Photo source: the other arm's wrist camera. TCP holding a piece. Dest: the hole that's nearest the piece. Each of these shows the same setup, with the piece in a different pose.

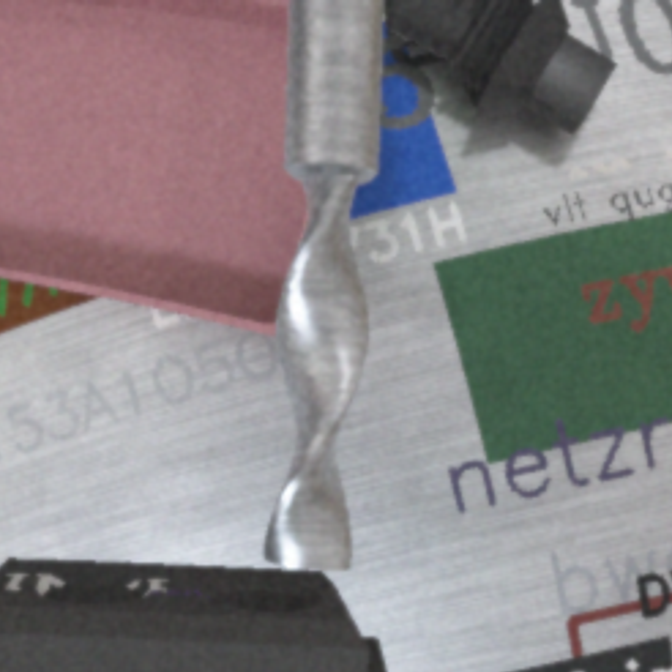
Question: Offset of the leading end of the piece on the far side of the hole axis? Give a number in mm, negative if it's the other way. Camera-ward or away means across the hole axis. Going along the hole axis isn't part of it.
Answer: -2.2
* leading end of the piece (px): (307, 563)

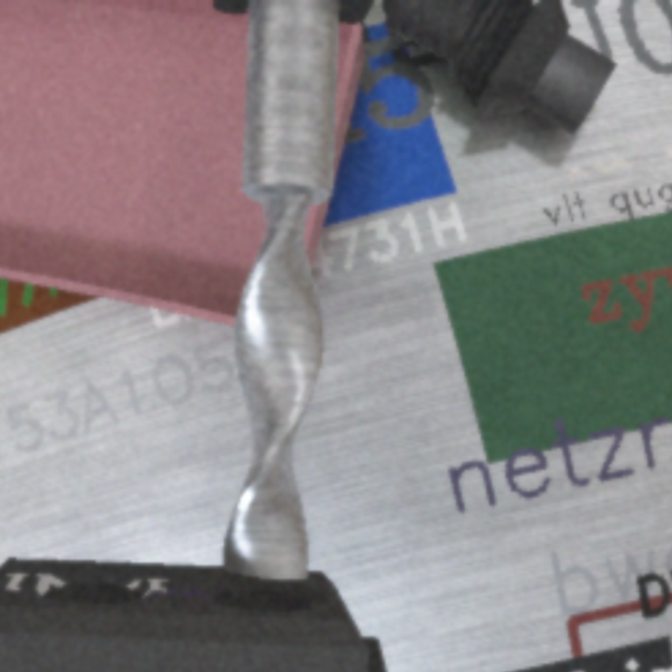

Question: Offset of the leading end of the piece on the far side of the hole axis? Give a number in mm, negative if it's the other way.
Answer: 0.0
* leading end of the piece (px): (264, 572)

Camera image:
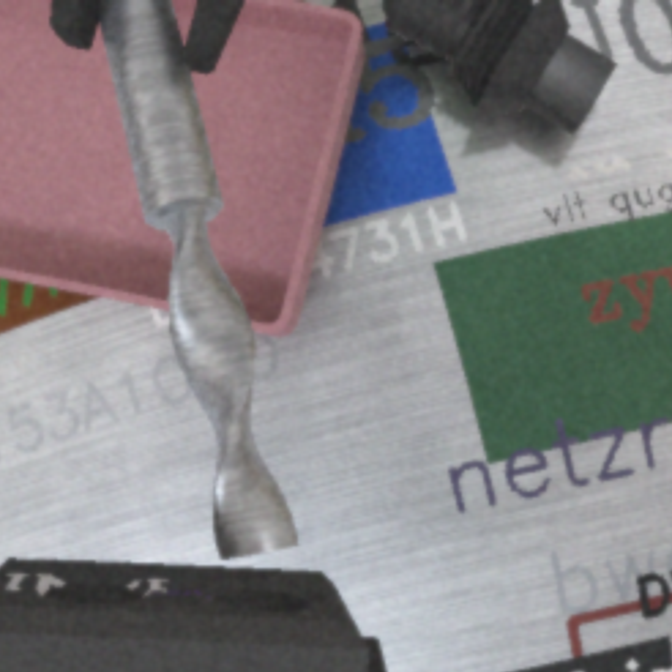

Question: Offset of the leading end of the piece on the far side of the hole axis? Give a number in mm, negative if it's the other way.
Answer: 5.4
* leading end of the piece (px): (259, 552)

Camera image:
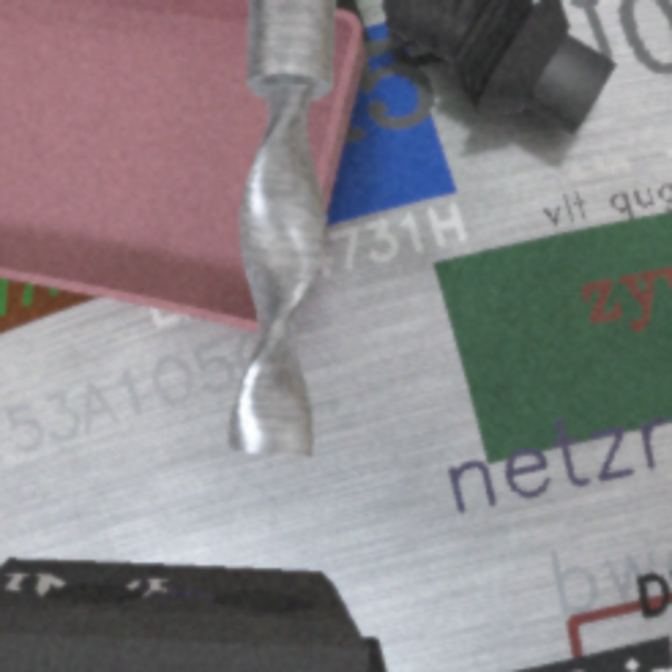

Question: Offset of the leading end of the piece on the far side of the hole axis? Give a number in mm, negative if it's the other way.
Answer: 3.9
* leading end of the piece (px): (270, 451)

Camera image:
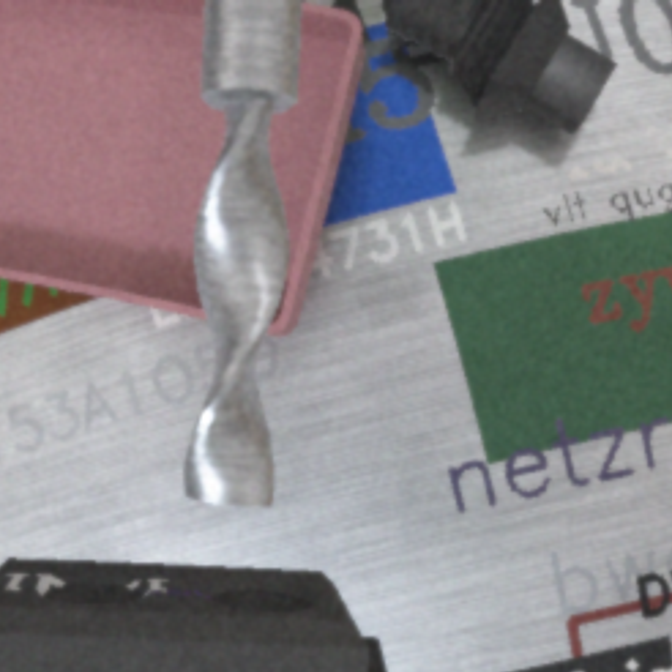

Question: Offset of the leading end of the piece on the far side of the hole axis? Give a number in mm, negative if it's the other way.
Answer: -3.9
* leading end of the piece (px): (227, 500)

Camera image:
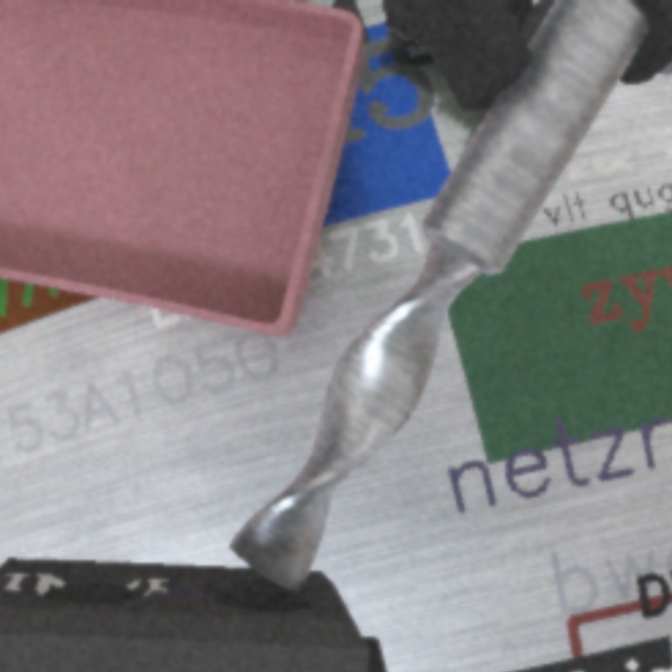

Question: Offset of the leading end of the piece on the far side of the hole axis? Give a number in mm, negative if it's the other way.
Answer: 2.8
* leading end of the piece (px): (264, 567)
